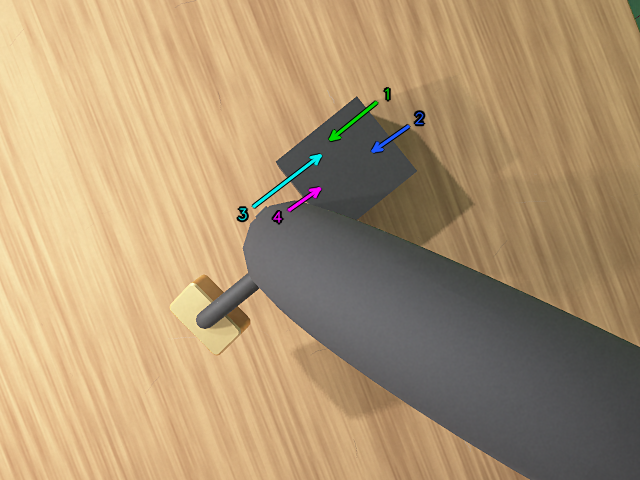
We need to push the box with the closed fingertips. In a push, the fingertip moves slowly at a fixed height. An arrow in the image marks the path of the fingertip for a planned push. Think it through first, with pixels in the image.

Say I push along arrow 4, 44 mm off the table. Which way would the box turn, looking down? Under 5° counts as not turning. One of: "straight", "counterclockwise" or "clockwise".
Center of mass: [345, 169]
Path: [289, 209] to [319, 188]
Looking along the push, its line passes 2 mm right of the center of mass.
That leaves almost no lever to turn it.
Answer: straight
